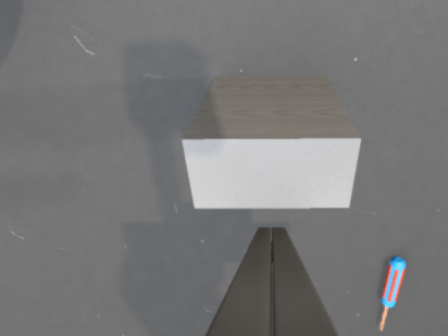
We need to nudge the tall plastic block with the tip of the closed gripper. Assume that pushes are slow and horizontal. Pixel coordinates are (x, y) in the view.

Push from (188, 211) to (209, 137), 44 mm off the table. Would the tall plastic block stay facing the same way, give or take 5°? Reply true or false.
false
